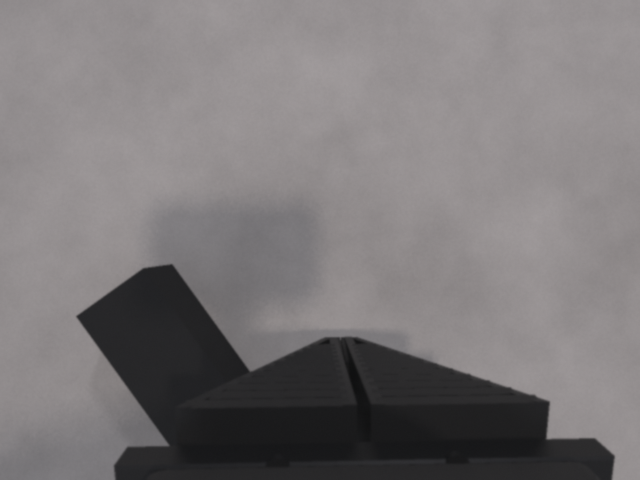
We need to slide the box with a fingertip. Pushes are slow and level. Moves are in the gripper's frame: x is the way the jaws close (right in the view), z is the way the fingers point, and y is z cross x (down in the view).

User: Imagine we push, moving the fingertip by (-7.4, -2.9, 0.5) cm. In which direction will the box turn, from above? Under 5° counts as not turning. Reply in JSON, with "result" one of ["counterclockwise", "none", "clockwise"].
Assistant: {"result": "counterclockwise"}

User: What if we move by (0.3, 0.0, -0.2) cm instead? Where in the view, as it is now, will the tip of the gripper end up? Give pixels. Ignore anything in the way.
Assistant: (348, 358)

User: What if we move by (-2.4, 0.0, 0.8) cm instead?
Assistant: (278, 347)

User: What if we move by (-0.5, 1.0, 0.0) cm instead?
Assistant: (326, 380)
